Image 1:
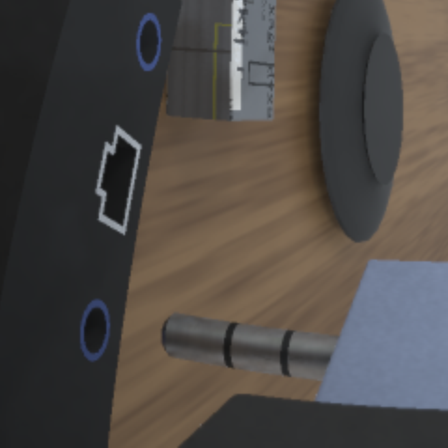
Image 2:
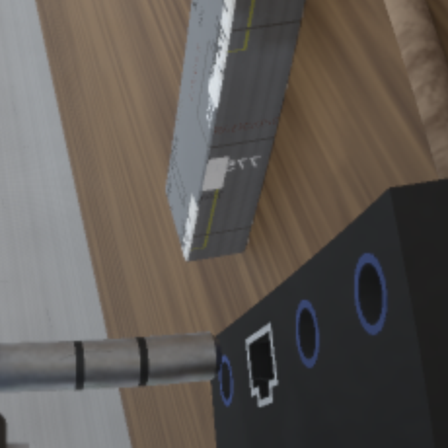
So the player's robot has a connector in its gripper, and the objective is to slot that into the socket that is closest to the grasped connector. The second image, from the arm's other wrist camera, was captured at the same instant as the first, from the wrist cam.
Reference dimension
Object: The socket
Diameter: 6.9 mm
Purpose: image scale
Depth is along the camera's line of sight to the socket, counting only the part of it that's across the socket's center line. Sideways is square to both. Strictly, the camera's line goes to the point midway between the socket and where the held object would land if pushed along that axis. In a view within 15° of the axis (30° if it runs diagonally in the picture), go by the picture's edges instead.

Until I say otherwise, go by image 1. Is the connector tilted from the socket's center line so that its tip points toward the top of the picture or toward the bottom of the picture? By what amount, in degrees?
Up, 1°
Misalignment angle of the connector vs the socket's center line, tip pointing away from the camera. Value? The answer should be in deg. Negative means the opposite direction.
0
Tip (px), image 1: [167, 333]
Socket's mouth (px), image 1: [95, 330]
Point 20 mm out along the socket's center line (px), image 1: [231, 355]
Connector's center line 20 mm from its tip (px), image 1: [313, 356]
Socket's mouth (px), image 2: [307, 333]
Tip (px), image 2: [217, 355]
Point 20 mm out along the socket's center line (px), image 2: [146, 351]
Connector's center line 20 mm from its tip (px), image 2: [52, 366]
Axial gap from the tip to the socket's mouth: 11.2 mm
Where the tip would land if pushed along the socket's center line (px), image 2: [304, 343]
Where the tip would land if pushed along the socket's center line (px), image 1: [93, 319]
